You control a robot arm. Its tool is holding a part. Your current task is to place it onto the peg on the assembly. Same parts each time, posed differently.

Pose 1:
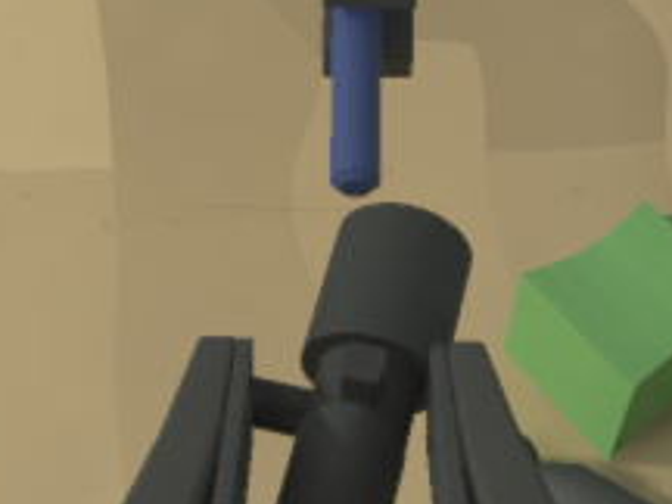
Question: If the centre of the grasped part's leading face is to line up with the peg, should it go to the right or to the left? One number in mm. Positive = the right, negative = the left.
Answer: -6.0

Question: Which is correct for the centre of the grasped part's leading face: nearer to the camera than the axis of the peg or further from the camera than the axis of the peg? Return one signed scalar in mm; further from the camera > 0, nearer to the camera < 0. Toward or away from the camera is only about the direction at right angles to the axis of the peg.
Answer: -0.3

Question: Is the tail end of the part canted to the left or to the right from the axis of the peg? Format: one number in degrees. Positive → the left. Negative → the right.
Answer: 12.7
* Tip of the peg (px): (355, 188)
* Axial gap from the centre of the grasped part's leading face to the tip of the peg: 8.2 mm

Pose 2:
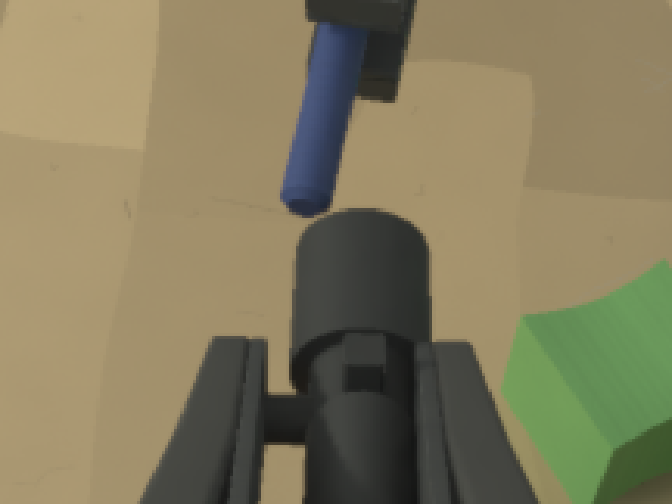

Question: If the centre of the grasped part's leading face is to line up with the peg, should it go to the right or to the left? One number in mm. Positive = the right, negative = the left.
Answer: -8.1

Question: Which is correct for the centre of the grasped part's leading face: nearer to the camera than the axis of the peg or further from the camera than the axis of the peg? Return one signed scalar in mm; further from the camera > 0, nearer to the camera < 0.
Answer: 3.8

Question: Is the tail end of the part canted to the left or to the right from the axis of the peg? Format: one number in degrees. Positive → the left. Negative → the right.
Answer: -7.2
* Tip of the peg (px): (304, 208)
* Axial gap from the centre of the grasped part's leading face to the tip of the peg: 2.3 mm

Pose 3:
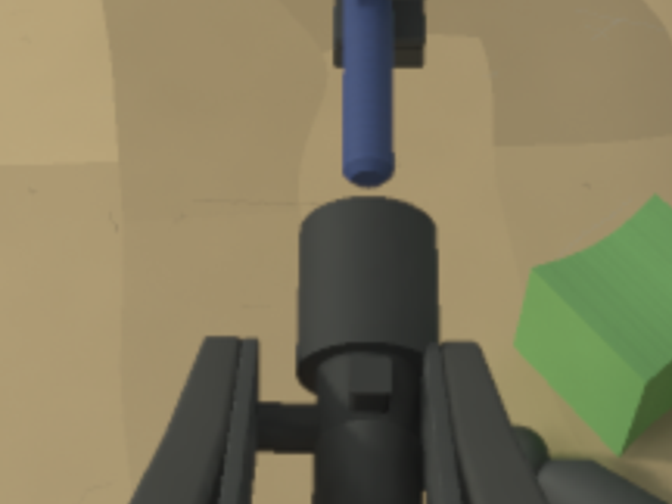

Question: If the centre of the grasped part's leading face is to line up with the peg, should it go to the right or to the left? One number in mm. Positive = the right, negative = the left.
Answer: 0.0

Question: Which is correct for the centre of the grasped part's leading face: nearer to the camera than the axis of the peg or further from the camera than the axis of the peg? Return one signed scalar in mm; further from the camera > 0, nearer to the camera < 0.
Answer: 0.0

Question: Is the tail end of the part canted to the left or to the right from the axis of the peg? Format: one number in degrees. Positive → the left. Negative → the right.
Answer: 0.0
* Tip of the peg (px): (368, 179)
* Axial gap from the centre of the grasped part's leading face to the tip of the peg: 7.3 mm

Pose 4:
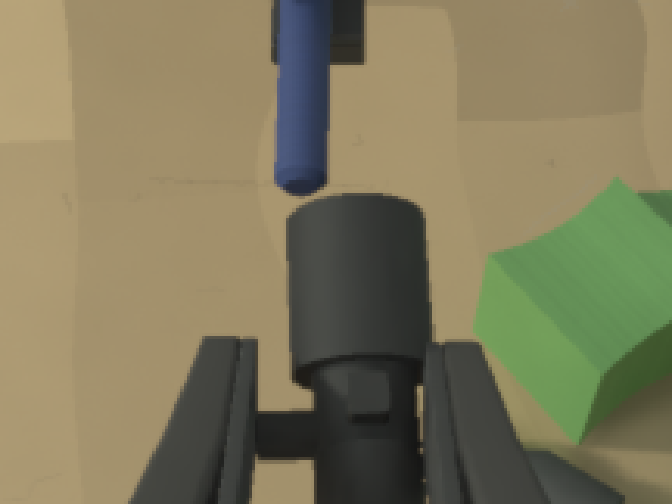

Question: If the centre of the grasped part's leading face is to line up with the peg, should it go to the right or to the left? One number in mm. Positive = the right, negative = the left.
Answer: -6.5

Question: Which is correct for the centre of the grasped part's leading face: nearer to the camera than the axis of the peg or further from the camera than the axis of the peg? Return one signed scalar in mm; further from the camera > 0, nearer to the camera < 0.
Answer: 2.1

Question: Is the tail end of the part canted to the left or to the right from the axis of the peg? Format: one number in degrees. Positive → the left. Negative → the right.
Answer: -3.3
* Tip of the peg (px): (300, 188)
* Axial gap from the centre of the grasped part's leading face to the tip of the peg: 2.8 mm

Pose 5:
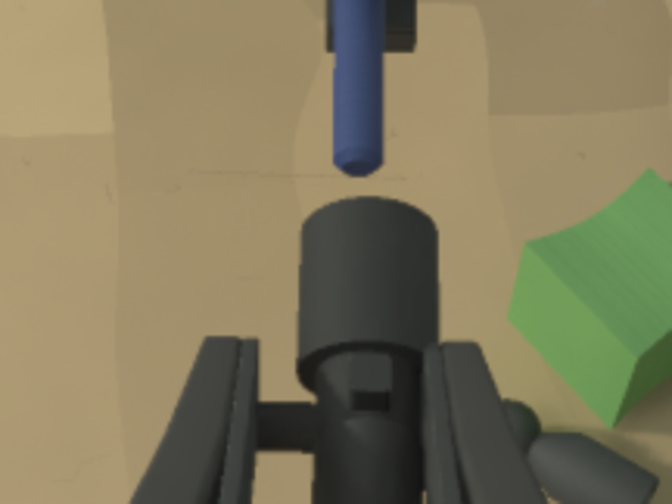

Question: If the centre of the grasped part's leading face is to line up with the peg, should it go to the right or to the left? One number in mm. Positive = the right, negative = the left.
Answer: -1.3

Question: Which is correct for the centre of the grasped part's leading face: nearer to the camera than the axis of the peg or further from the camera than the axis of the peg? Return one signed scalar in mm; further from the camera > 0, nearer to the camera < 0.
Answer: 0.9

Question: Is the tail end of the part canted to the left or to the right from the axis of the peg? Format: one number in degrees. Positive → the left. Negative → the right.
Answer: 0.1
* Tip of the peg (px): (358, 168)
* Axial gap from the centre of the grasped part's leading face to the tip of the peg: 8.4 mm

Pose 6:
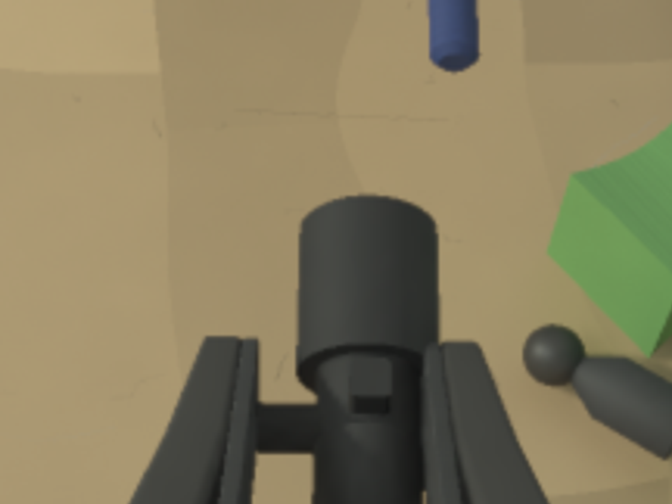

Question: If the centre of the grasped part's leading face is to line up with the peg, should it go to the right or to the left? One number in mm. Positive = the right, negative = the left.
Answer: 10.9

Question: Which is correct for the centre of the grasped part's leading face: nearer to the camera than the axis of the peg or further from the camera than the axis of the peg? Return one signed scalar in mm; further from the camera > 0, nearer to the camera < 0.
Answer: -1.8

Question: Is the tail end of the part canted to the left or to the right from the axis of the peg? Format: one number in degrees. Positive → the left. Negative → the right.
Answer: 0.0
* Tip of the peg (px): (454, 63)
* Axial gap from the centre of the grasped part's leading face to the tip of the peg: 25.4 mm

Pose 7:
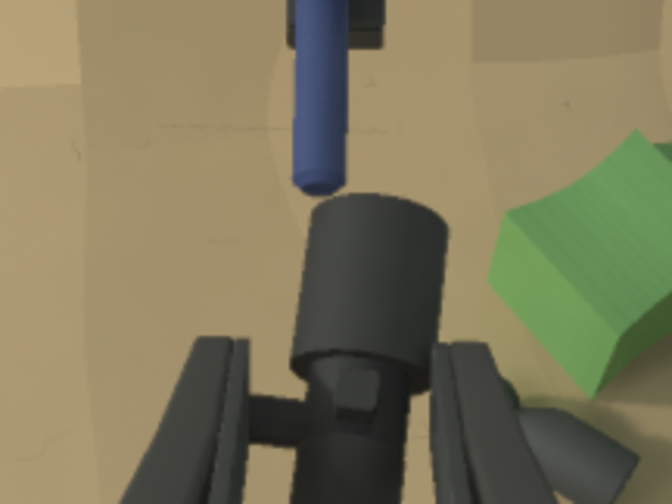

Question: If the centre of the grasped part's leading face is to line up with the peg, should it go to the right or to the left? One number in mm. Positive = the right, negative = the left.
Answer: -7.1

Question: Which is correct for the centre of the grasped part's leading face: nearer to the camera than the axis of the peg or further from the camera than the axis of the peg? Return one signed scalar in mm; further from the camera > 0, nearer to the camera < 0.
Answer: 6.5

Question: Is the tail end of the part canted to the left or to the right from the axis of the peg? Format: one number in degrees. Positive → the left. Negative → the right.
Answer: 6.4
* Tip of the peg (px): (319, 189)
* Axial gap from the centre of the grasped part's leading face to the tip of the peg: 1.0 mm
